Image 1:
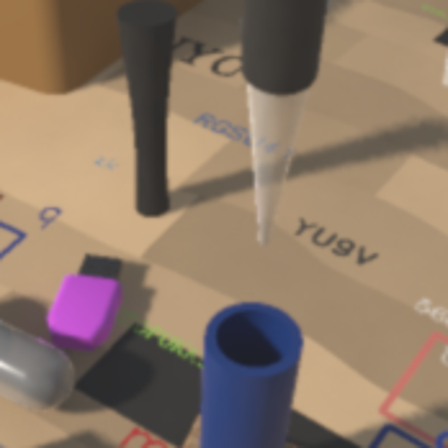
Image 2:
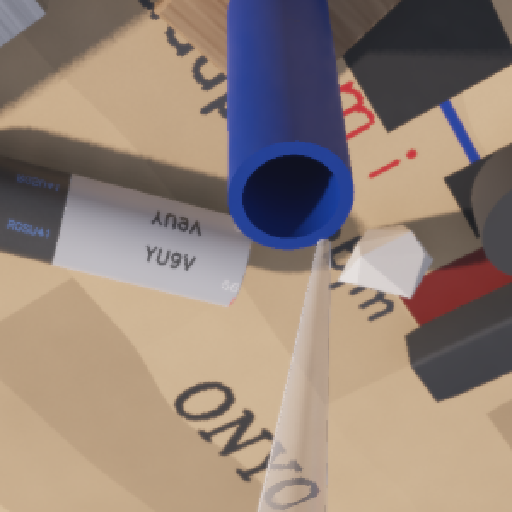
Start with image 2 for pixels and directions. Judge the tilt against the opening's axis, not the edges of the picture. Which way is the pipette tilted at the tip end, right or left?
Right

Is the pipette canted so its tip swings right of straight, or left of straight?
Right

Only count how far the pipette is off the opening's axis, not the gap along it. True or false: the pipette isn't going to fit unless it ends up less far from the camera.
False

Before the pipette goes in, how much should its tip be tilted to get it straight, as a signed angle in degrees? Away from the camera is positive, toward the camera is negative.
+13°

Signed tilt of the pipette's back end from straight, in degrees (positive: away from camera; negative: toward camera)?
+13°

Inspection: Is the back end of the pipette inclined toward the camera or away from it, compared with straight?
The back end is inclined 13° away from the camera.

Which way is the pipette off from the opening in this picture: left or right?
right
